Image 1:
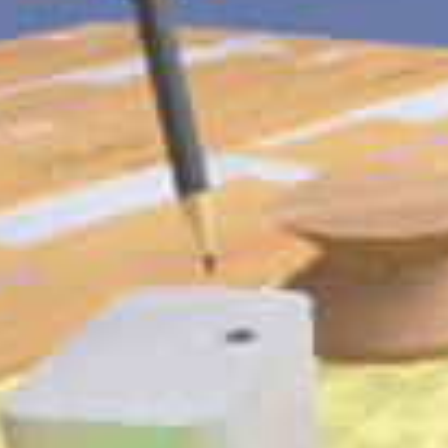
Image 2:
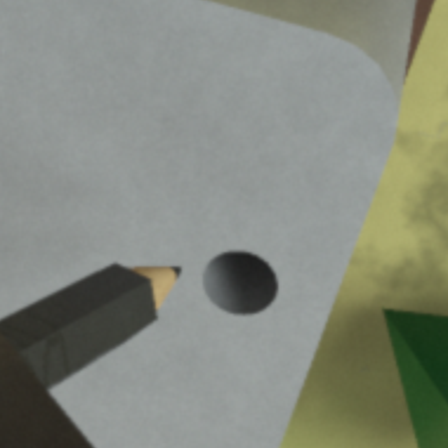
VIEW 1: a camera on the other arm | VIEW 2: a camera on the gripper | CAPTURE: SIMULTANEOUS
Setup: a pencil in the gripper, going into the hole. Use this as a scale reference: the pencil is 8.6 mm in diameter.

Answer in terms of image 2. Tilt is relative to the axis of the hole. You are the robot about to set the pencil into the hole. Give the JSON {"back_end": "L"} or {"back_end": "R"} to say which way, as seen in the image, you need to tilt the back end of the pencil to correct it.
{"back_end": "R"}

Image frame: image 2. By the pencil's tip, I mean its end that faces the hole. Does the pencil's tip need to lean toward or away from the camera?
It needs to lean toward the camera.

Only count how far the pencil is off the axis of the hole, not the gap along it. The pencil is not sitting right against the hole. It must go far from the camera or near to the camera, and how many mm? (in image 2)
Far from the camera, by 6.2 mm.

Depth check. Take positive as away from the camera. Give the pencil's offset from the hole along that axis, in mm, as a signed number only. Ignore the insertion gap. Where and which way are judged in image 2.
-6.2

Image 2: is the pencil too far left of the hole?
yes

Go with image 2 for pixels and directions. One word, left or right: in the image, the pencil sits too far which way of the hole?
left

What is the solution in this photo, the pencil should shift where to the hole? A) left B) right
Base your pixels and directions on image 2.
B
